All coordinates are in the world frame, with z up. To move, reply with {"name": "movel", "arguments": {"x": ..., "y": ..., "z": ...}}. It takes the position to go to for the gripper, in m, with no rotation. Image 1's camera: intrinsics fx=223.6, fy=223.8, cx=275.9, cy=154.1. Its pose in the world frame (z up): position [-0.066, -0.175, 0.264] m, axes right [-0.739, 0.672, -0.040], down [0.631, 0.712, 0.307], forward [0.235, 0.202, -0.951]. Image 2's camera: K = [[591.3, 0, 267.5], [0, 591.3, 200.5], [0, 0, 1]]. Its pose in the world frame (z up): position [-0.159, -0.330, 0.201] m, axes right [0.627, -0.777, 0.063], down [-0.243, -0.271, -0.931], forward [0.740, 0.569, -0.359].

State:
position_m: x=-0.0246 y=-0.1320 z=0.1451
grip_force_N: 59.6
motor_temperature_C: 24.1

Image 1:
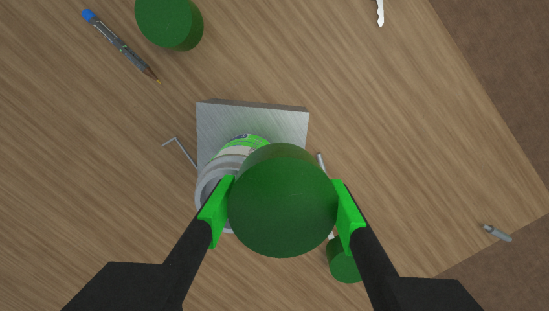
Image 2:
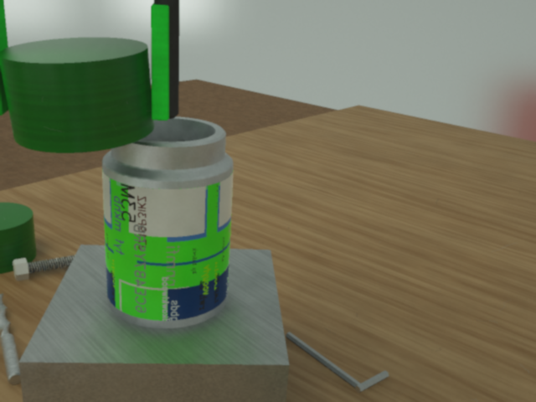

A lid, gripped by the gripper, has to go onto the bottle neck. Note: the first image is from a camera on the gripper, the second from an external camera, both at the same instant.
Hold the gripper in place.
{"name": "movel", "arguments": {"x": -0.0246, "y": -0.1320, "z": 0.1451}}
